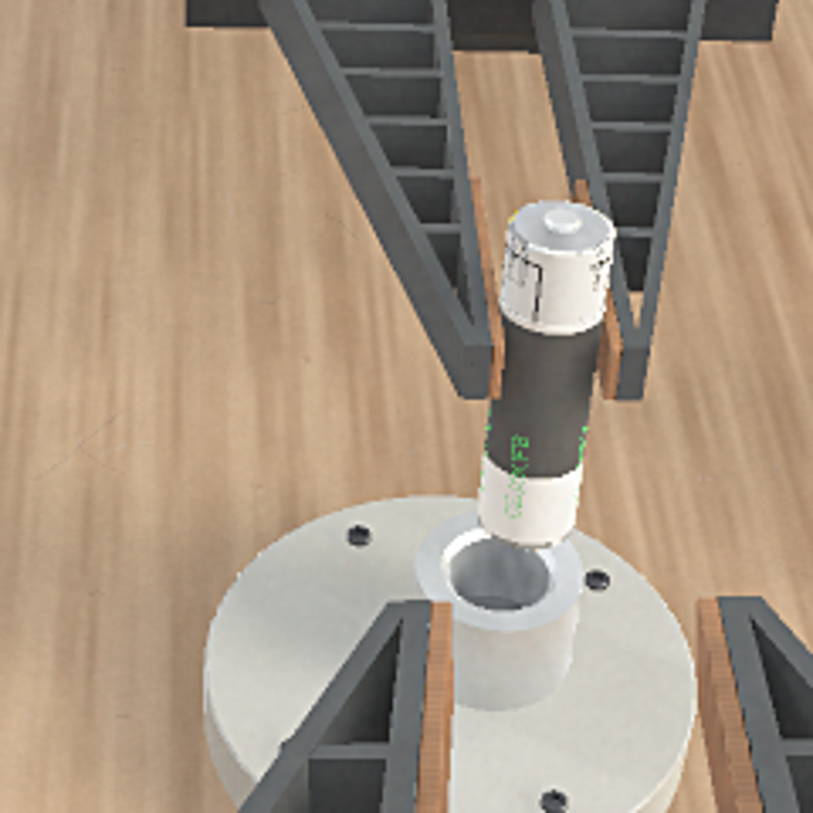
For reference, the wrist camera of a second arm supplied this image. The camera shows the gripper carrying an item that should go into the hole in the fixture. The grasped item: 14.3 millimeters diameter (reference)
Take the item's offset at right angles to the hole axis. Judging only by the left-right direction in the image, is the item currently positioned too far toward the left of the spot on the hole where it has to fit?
No
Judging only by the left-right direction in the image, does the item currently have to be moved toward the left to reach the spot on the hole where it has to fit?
Yes
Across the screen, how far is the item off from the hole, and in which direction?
2.8 mm to the right
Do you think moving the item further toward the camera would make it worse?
Yes
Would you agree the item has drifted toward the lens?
Yes
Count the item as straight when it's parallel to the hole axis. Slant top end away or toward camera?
toward
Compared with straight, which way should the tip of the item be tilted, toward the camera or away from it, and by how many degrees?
Away from the camera, 6°
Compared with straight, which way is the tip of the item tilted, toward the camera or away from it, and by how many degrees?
Toward the camera, 6°
